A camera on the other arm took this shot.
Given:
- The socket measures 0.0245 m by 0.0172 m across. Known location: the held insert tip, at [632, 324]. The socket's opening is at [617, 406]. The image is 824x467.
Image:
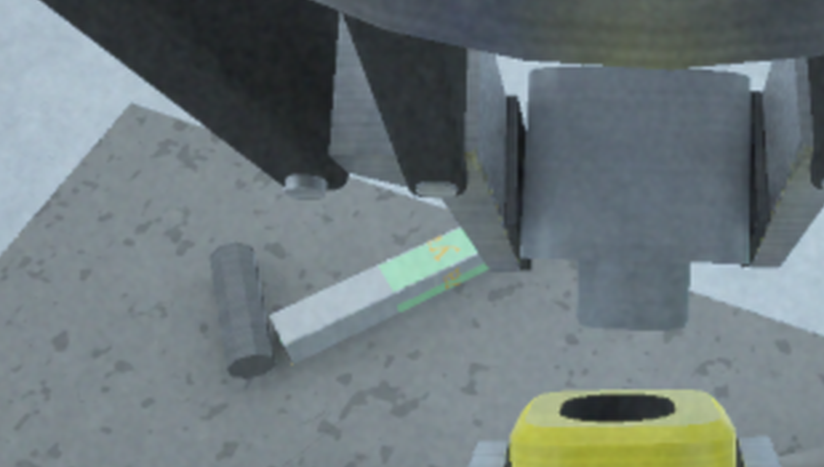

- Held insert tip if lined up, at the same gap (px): [616, 325]
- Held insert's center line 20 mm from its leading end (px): [635, 193]
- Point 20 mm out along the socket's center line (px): [615, 273]

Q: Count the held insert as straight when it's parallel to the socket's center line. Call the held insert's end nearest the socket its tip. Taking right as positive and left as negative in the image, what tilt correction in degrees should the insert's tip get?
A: 3°

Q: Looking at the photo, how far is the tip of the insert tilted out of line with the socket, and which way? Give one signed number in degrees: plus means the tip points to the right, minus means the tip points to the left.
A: -3°
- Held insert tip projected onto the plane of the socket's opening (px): [633, 403]

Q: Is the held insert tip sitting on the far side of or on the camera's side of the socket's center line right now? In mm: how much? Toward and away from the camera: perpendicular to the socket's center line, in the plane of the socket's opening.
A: Hard to tell from this view: somewhere between 5.0 mm to the camera's side and 5.0 mm to the far side. A closer look or another angle would help.

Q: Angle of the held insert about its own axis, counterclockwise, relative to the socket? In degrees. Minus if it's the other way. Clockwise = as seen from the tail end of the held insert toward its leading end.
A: 0
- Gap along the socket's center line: 12.2 mm
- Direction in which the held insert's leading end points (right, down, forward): [-0.03, 1.00, -0.01]
